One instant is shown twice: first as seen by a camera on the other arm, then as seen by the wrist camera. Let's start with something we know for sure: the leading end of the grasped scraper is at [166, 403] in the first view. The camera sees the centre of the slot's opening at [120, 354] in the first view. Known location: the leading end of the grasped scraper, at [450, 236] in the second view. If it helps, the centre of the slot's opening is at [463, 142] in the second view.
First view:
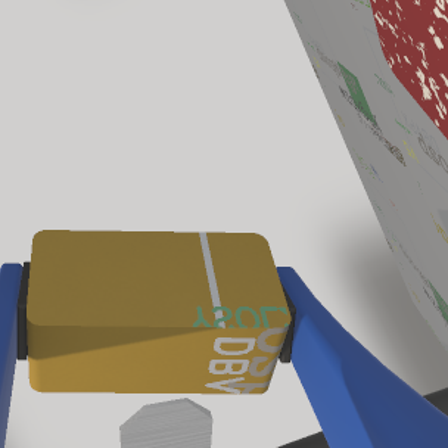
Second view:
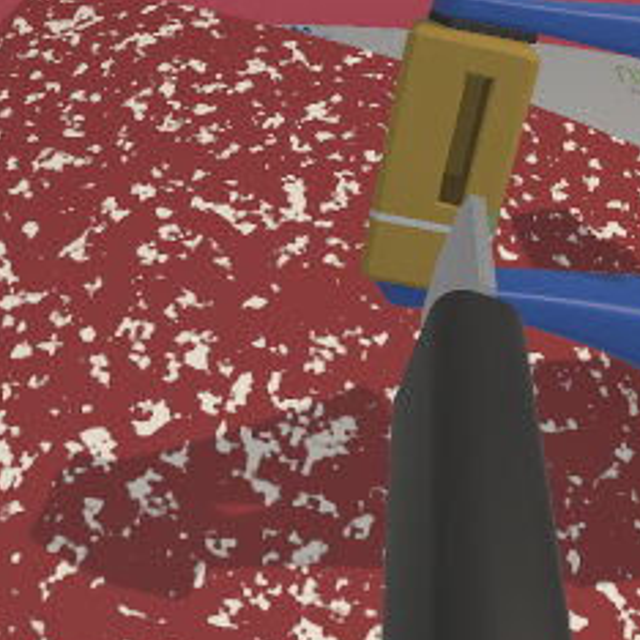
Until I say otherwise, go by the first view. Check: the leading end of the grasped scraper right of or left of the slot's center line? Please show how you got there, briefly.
Tip at [166, 403], slot at [120, 354]
Gap along the axis ≈ 18.6 mm
Pushed straight in, it lands at [174, 357]
Its miss has a component of 54.2 px right
Scale that way ≈ 4.64 px/mm
Offset = 54.2 / 4.64 = 11.7 mm
So: Right

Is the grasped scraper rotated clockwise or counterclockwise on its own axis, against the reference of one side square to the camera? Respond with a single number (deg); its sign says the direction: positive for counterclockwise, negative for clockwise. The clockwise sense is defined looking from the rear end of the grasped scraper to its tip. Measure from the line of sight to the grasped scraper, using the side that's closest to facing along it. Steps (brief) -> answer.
Across its tip, its midline runs from [145, 407] to [187, 399]
Square to the camera, that would run from [144, 402] to [188, 404]
So it's rolled about 14° clockwise
So: -14

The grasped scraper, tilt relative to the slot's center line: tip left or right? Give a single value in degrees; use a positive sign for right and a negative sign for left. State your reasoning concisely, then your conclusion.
Tip at [166, 403]
10 mm back along its center line: [166, 427]
If it were straight, that would be at [162, 425]
The difference has a component of 4.1 px right
At about 4.19 px/mm, that's 4.1 / 4.19 = 1.0 mm
Its rear end leans asin(1.0 / 10) = 6° that way, so its tip points left
So: -6

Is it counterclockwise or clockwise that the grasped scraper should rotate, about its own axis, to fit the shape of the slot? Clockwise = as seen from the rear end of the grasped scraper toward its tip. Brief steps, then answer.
Across its tip, its midline runs from [145, 407] to [187, 399]
Matched to the slot, that would run from [144, 404] to [187, 402]
So it's rolled about 8° clockwise
So: Counterclockwise
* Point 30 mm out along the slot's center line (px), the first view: [113, 426]
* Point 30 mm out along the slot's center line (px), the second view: [464, 188]
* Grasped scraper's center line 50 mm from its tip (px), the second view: [458, 423]
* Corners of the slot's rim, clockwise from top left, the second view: [467, 74], [492, 80], [460, 207], [436, 202]
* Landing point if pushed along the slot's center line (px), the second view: [451, 203]
